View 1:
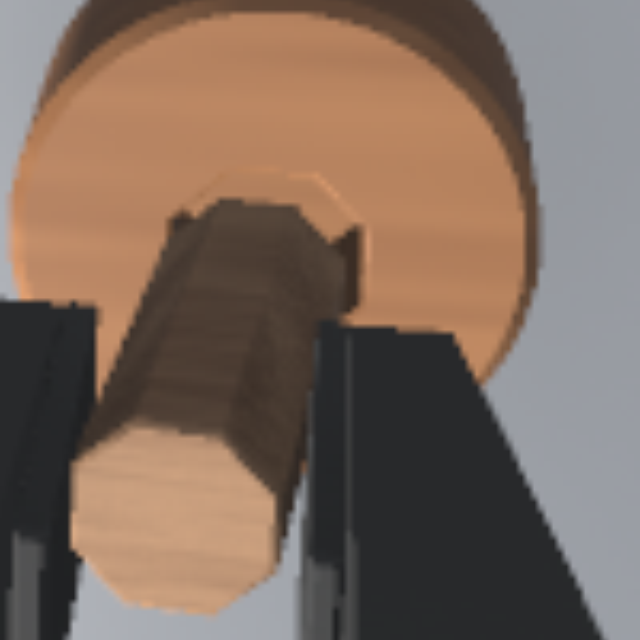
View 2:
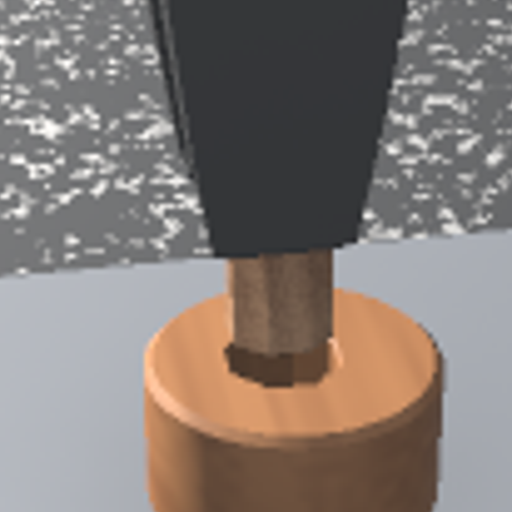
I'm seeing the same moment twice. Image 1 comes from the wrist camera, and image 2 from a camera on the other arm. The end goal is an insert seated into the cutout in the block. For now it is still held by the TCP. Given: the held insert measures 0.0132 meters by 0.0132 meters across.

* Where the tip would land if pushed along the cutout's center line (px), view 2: (280, 352)
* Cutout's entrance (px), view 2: (282, 355)
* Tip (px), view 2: (280, 333)

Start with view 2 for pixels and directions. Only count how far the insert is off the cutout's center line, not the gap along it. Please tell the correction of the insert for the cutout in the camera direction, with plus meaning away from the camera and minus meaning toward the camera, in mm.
-0.8 mm

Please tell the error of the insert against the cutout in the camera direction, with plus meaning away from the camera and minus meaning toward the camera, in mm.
+0.8 mm
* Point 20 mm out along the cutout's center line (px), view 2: (283, 222)
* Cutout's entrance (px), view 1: (267, 263)
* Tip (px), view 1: (253, 281)

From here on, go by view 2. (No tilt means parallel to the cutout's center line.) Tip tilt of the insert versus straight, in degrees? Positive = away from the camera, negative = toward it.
-6°
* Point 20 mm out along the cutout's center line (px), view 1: (257, 386)
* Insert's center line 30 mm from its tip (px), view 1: (186, 478)
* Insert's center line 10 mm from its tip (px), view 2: (278, 264)
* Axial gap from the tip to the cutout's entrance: 2.9 mm
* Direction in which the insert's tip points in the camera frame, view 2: [0.07, 0.90, 0.44]
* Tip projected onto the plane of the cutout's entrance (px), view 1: (255, 265)
